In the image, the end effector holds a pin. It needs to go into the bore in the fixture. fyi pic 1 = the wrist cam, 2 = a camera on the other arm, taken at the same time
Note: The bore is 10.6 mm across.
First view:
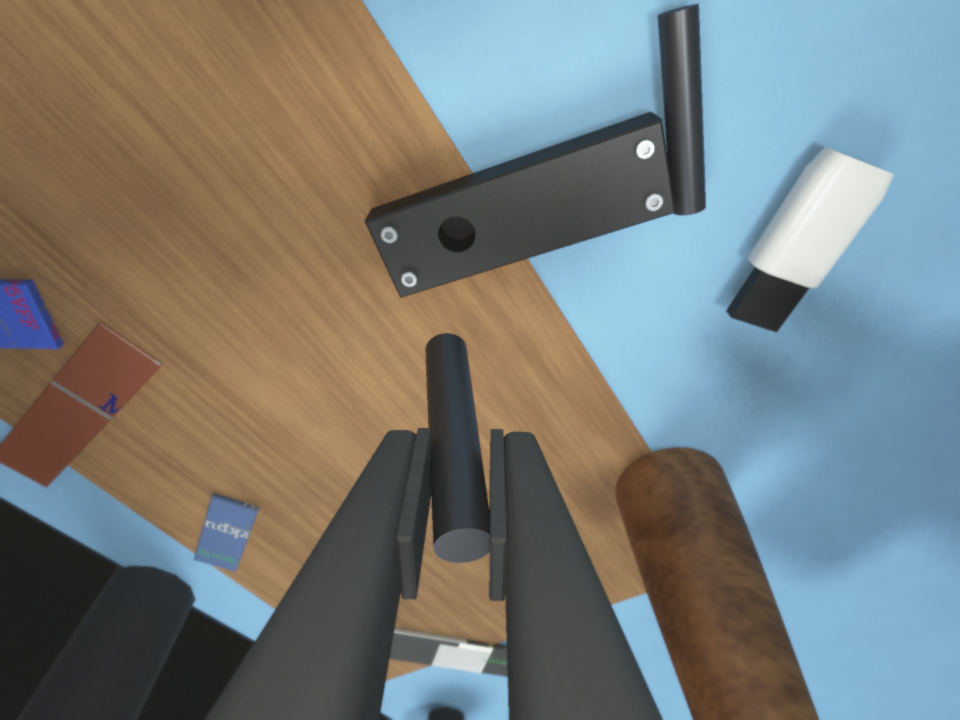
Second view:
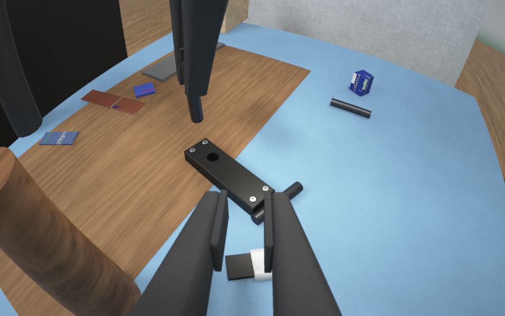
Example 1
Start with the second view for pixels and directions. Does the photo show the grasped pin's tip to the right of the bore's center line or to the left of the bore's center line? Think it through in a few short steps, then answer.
Tip at [197, 118], bore at [212, 157]
Gap along the axis ≈ 44.4 mm
Pushed straight in, it lands at [201, 160]
Its miss has a component of 11.9 px to the left
Scale that way ≈ 1.19 px/mm
Offset = 11.9 / 1.19 = 10.0 mm
Answer: left

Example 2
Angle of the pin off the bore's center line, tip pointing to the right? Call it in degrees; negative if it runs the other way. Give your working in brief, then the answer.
Tip at [197, 118]
10 mm back along its center line: [195, 108]
If it were straight, that would be at [196, 107]
The difference has a component of 0.8 px to the left
At about 1.41 px/mm, that's 0.8 / 1.41 = 0.6 mm
Its back end leans asin(0.6 / 10) = 3° that way, so its tip points to the right
Answer: 3

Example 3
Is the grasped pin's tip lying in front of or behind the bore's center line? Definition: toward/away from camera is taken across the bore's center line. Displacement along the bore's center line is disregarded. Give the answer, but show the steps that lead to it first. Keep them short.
The second view: tip at [197, 118], bore at [212, 157]
The first view: tip at [446, 350], bore at [456, 234]
Let g be the gap along the axis, d the offset away from the second view's camera, and s the offset to the right in the second view
s ≈ -10.0 mm
In the second view it looks 28.6 mm out along the axis: 0.7 g + 0.72 d + 0.02 s = 28.6
In the first view it looks 1.4 mm across the axis (right is positive): -0.99 d + 0.15 s = 1.4
Solving: g = 44.2 mm, d = -2.9 mm
Answer: in front

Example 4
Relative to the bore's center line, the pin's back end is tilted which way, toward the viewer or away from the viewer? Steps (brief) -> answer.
Tip at [197, 118]
10 mm back along its center line: [195, 108]
If it were straight, that would be at [196, 107]
The difference has a component of 1.2 px toward the viewer
At about 0.83 px/mm, that's 1.2 / 0.83 = 1.4 mm
Its back end leans asin(1.4 / 10) = 8° that way, so its tip points away from the viewer
Answer: toward
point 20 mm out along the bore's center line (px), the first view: [452, 263]
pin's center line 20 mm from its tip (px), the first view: [451, 412]
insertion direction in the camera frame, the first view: [0.02, -0.55, 0.84]
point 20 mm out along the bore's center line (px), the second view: [211, 139]
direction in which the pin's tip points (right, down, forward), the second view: [-0.04, 0.58, 0.81]
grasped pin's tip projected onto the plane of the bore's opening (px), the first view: [456, 268]

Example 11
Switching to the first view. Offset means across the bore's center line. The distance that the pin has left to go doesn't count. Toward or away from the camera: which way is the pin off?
Away from the camera
